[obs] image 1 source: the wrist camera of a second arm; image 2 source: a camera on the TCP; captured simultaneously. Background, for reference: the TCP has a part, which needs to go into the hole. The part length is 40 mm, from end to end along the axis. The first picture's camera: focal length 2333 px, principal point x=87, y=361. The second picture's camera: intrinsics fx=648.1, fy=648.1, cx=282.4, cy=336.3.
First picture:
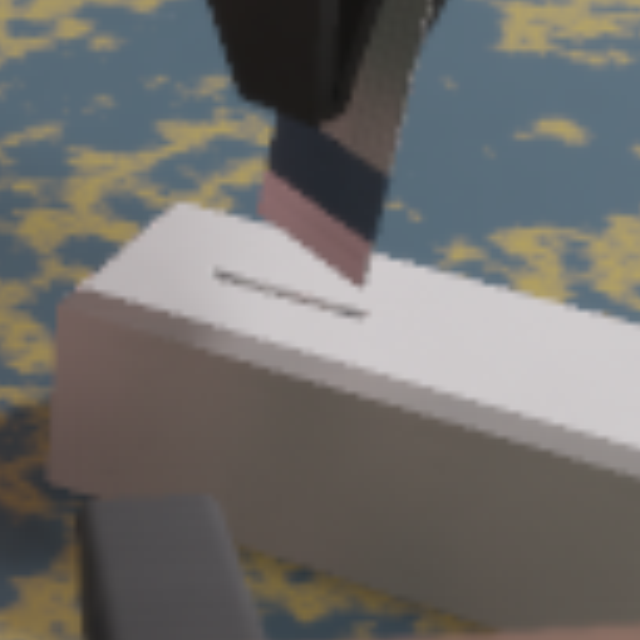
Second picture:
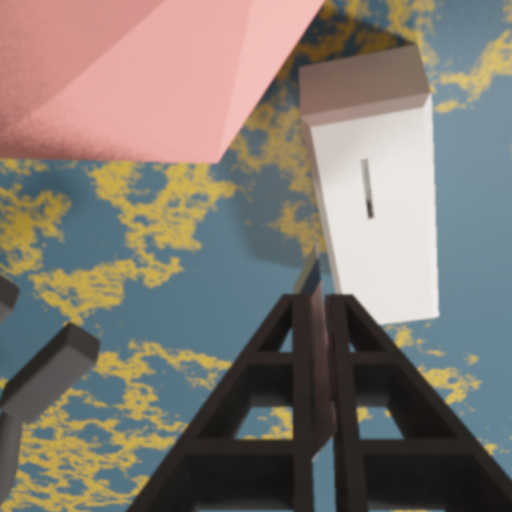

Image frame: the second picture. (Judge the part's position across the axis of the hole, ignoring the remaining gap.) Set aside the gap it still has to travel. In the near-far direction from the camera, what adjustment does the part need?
Move it nearer the camera.

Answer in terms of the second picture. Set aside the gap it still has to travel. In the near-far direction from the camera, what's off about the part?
It's too far from the camera.

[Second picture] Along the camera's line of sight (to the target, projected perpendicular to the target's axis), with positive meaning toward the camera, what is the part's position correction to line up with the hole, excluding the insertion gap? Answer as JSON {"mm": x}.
{"mm": 7.8}

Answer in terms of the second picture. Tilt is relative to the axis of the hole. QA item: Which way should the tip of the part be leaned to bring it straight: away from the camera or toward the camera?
The tip should be leaned 4.9° away from the camera.

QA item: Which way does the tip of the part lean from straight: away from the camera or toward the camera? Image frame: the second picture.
The tip leans 4.9° toward the camera.

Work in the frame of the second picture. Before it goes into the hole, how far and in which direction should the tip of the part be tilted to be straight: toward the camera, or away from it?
4.9° away from the camera

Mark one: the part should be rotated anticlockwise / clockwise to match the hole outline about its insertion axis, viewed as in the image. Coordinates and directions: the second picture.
anticlockwise

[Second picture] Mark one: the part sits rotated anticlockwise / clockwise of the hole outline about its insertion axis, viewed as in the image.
clockwise

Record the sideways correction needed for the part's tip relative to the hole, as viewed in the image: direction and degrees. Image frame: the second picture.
Right, 2.5°

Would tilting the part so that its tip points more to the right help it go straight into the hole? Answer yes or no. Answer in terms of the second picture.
yes

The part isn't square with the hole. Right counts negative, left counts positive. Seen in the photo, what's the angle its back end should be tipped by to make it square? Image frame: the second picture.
2.5°

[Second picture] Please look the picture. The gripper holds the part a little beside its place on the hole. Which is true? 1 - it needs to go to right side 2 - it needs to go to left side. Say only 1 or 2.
1

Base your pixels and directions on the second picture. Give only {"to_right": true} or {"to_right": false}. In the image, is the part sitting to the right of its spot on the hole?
{"to_right": false}

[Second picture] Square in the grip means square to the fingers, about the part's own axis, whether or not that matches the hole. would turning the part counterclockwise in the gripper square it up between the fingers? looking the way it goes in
yes
